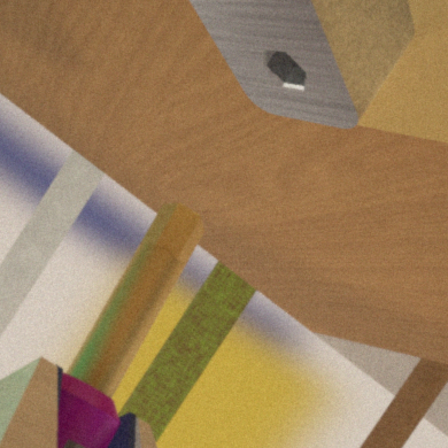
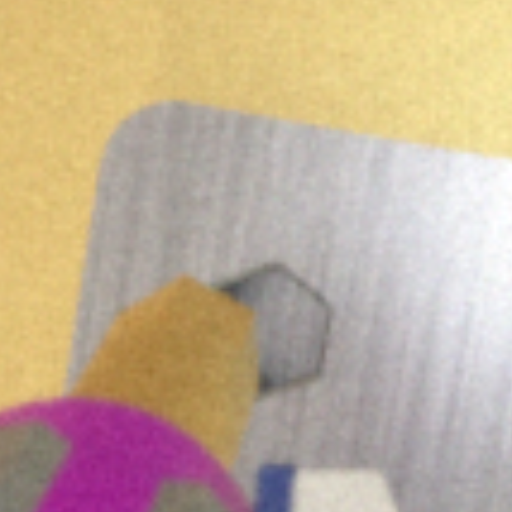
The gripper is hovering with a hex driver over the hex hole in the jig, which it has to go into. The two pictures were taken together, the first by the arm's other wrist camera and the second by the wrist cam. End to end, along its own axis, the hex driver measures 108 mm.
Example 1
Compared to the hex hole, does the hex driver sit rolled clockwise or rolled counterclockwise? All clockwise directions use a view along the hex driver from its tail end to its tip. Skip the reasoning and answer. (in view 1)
Counterclockwise
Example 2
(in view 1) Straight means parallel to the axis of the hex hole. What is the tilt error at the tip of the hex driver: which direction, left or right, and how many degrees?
Left, 3°
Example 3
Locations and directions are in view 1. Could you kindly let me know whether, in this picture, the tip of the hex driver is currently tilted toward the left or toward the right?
The tip is tilted toward the left.
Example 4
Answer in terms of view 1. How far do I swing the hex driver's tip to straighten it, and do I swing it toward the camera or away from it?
11°, toward the camera
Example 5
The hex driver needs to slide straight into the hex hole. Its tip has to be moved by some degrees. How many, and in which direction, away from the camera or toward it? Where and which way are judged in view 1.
11 degrees, toward the camera.
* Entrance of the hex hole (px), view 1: (284, 70)
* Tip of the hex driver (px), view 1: (185, 215)
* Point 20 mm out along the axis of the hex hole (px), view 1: (226, 159)
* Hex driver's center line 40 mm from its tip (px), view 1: (84, 393)
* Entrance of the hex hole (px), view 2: (265, 331)
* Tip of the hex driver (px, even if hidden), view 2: (190, 347)
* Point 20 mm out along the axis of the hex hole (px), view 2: (220, 346)
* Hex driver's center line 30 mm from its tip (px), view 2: (119, 498)
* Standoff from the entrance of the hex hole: 33 mm
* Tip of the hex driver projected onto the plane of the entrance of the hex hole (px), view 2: (271, 322)
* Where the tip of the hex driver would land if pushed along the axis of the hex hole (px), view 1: (280, 68)
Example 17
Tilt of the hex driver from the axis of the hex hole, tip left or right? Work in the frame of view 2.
Left
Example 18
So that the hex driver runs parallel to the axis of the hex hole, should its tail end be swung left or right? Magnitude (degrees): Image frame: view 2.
Left, 3°
